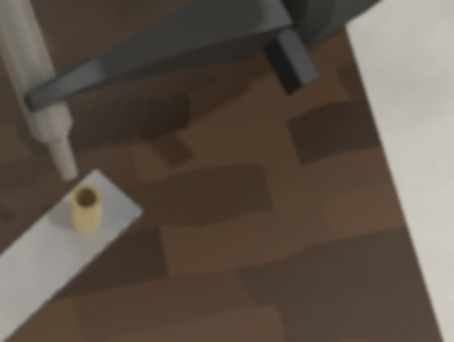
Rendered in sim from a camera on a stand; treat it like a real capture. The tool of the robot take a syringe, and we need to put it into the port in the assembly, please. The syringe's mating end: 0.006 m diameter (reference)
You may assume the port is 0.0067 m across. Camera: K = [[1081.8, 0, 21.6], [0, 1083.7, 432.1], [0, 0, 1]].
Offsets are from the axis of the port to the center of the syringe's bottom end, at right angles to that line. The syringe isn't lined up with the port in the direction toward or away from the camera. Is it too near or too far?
Too near

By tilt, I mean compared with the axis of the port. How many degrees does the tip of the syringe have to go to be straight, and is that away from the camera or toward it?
28°, away from the camera

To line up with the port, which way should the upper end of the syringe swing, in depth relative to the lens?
Toward the lens

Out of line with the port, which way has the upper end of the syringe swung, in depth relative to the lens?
Away from the lens

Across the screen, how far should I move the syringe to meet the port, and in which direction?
5.1 mm to the right

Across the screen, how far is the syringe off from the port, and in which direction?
5.1 mm to the left

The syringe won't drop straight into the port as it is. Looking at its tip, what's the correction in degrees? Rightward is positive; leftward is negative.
-19°

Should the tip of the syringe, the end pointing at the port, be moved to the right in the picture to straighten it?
No
